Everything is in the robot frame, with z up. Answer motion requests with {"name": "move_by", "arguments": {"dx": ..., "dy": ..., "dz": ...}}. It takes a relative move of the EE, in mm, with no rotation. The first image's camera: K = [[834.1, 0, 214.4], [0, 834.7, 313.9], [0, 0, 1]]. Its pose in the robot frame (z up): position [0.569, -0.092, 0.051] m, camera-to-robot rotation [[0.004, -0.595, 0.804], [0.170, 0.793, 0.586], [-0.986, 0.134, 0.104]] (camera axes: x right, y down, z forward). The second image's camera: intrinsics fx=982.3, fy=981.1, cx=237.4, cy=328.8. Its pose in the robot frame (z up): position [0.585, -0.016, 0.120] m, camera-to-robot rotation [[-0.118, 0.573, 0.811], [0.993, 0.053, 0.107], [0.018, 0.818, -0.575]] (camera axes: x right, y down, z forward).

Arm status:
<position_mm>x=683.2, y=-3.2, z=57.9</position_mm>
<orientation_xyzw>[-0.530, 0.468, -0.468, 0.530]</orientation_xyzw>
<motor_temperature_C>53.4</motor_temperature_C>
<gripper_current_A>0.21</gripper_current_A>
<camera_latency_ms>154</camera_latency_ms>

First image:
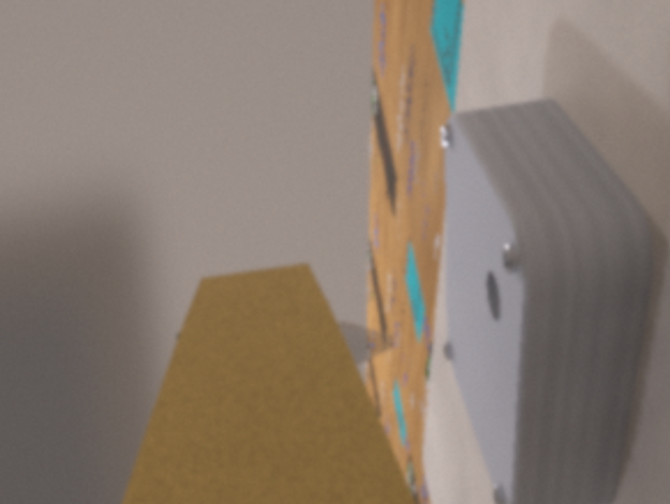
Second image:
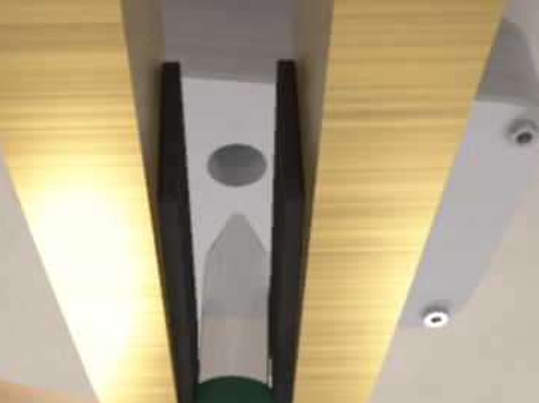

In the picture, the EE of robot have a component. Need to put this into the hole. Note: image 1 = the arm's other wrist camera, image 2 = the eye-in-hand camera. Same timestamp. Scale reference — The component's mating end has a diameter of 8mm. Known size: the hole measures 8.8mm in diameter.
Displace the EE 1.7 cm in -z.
{"name": "move_by", "arguments": {"dx": 0.0, "dy": 0.0, "dz": -17.0}}
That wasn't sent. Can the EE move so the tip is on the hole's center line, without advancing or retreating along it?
{"name": "move_by", "arguments": {"dx": 10.0, "dy": 1.3, "dz": 0.0}}
